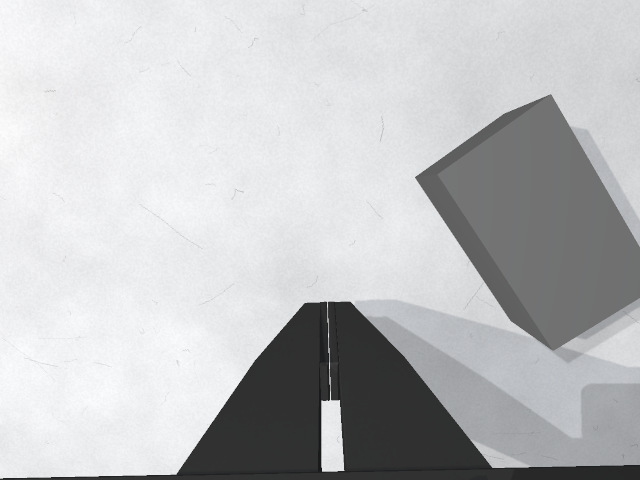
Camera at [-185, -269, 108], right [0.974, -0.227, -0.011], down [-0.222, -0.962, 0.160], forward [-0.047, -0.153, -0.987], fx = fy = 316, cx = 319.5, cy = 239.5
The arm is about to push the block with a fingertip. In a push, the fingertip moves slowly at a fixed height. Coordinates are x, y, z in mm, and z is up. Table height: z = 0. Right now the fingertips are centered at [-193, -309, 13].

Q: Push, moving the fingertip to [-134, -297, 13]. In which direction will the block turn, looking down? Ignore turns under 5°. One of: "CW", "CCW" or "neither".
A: neither

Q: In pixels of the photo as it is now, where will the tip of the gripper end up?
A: [508, 239]

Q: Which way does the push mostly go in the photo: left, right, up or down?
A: right

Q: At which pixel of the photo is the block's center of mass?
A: [527, 226]

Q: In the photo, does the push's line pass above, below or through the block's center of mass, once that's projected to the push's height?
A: Through it
